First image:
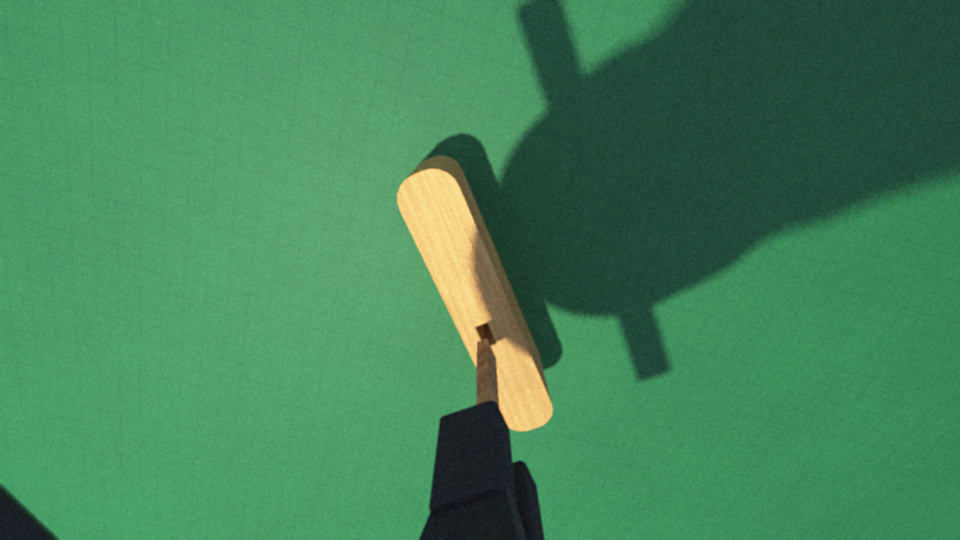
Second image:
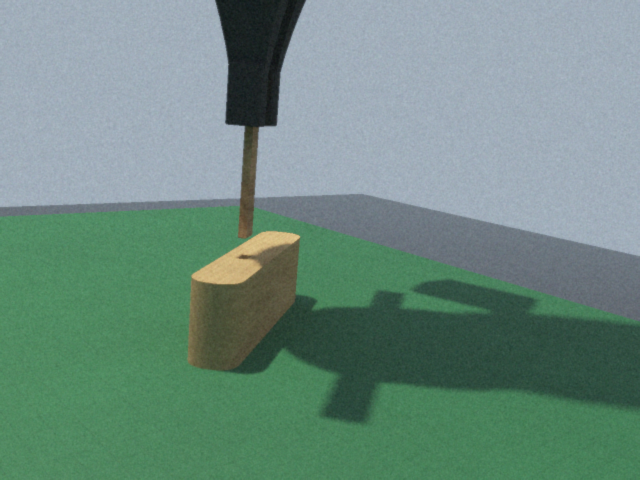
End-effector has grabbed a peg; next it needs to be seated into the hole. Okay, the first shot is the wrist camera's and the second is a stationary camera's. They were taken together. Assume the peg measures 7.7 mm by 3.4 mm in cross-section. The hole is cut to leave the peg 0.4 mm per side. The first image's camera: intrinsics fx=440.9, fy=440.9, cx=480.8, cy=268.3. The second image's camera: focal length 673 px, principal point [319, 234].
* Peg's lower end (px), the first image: [486, 349]
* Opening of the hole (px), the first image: [486, 335]
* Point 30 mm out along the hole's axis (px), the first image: [488, 392]
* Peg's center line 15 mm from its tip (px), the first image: [487, 377]
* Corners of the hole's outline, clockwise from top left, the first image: [475, 327], [487, 323], [496, 344], [484, 348]
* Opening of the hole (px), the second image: [244, 256]
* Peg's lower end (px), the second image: [245, 236]
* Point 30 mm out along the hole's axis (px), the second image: [248, 181]
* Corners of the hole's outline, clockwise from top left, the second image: [235, 258], [242, 253], [252, 254], [246, 259]
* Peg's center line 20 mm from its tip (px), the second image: [248, 186]
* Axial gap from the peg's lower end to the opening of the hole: 8.0 mm
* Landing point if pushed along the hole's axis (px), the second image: [243, 256]
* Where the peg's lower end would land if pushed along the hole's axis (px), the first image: [486, 336]

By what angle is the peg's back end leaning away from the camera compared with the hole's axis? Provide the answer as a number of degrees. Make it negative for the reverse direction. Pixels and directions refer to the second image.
0

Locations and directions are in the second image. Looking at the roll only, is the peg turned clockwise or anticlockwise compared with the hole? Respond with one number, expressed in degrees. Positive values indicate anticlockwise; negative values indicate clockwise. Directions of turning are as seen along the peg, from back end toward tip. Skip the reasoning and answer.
0
